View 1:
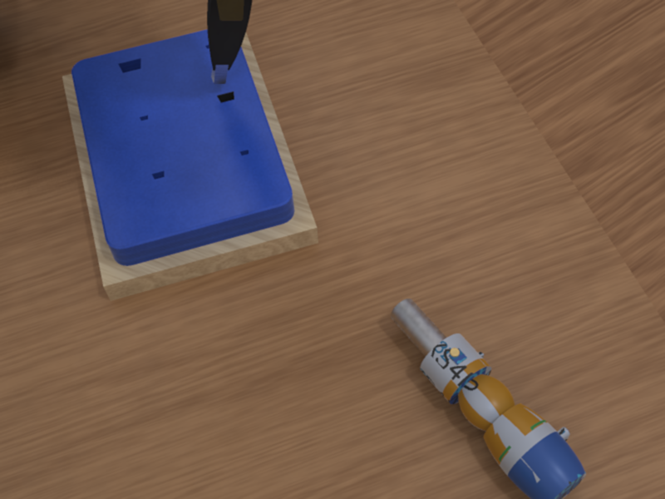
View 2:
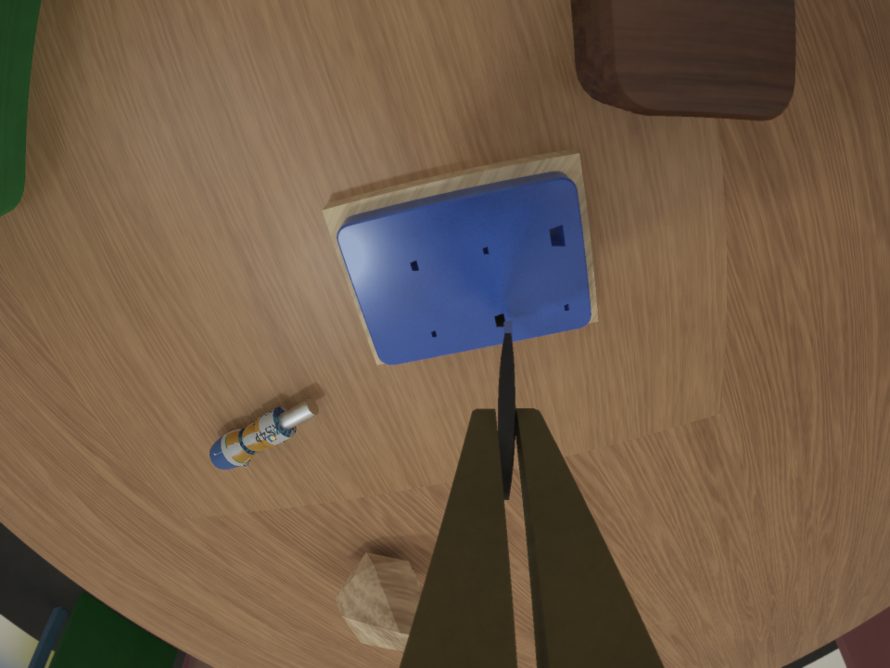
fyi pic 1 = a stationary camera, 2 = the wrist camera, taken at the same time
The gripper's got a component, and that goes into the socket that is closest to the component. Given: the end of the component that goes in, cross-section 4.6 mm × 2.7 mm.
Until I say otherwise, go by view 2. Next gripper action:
Swing the component's back end 8° right and 11° toward the camera, pivoting on its tip. Roll it 7° counterclockwise, as seen from its back end. Shift the component 2 mm left and 1 mm away from the camera. Then slide it straight in.
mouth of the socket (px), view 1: [226, 97]
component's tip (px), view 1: [219, 81]
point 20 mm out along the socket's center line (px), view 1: [217, 51]
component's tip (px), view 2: [508, 324]
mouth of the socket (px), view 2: [500, 320]
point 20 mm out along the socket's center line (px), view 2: [506, 353]
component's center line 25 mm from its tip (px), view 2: [507, 382]
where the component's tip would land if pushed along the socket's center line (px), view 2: [506, 316]
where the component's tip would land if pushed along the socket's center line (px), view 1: [221, 92]
